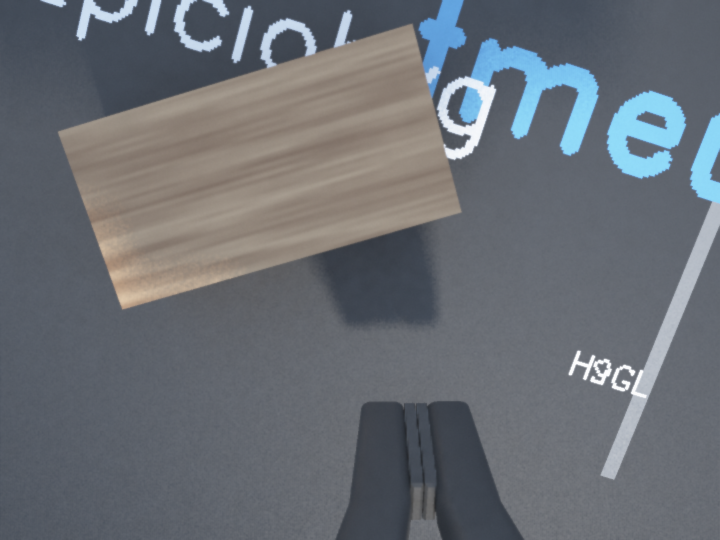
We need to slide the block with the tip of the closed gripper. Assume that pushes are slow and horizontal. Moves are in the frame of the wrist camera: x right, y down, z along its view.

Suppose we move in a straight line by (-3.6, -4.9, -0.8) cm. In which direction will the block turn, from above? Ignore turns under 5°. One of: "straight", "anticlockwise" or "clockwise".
clockwise

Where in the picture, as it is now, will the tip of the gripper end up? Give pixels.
(229, 171)

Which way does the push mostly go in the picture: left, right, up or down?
up

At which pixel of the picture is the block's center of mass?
(271, 171)

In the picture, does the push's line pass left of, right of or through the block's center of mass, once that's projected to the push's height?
Left of it
